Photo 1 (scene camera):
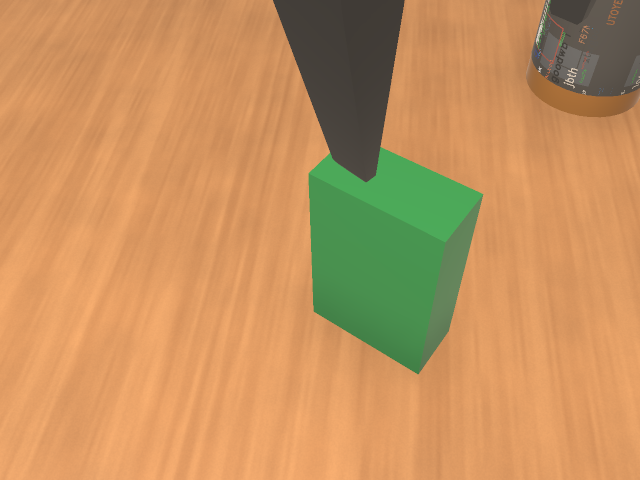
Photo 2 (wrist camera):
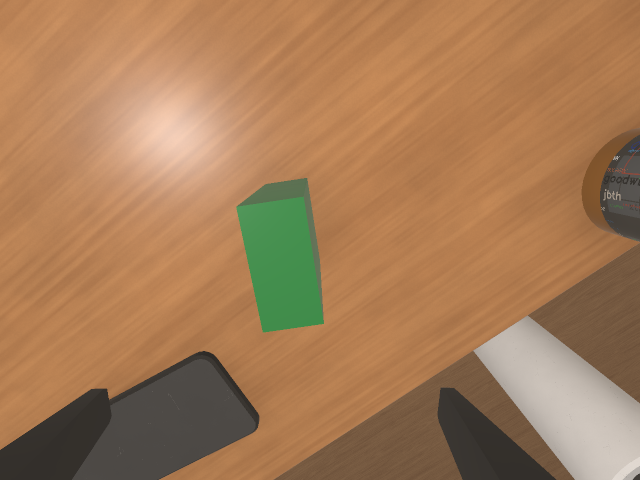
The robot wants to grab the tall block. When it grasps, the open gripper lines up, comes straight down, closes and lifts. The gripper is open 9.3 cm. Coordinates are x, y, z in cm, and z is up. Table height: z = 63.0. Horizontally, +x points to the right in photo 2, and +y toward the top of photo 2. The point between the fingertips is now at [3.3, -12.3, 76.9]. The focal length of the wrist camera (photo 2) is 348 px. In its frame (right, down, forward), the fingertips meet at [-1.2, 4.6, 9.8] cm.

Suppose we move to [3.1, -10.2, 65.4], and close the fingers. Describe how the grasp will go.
It's held firmly, and lifts cleanly.

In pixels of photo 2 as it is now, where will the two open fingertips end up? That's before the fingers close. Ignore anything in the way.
[212, 233] and [370, 234]
